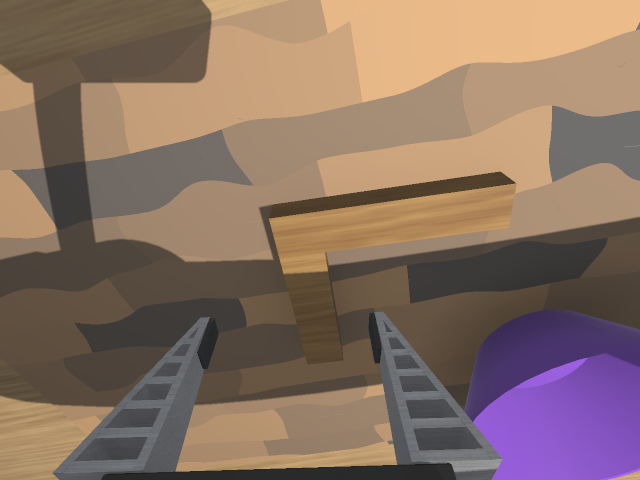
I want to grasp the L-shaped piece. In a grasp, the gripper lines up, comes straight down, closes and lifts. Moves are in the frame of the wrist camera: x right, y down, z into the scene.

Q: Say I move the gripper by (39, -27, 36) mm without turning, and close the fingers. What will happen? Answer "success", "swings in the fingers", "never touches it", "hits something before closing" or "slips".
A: hits something before closing

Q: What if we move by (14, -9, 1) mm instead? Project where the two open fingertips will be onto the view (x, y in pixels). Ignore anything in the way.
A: (249, 304) and (400, 299)
